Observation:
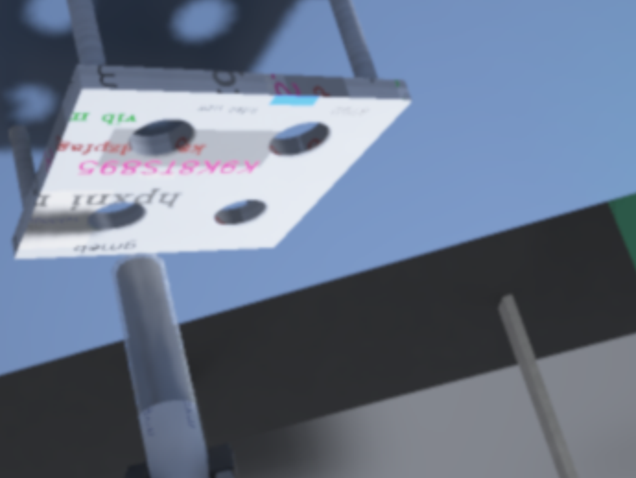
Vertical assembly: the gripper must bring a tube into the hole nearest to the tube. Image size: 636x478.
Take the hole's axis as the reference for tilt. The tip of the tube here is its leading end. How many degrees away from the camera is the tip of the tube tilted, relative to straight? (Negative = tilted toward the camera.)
7.0°

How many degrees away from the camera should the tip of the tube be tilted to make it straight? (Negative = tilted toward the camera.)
-7.0°

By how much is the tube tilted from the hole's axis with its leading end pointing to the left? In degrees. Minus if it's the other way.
-0.6

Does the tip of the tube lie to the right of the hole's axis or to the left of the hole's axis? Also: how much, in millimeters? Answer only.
2.3 mm right

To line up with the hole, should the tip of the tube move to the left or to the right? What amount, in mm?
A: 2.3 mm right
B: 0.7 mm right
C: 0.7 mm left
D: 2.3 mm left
D

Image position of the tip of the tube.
(136, 265)

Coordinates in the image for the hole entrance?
(117, 217)

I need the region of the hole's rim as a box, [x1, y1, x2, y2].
[88, 202, 145, 231]

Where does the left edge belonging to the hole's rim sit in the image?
(88, 223)

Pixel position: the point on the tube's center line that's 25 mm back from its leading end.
(156, 356)

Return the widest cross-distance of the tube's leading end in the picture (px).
48

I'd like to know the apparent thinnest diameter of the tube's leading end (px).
24

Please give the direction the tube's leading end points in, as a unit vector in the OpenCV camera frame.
[-0.20, -0.88, 0.42]

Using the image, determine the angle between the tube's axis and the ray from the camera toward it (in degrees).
59.7

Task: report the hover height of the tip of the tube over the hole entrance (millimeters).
13.0

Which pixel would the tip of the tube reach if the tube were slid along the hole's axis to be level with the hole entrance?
(126, 218)

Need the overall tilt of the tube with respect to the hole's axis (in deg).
7.0
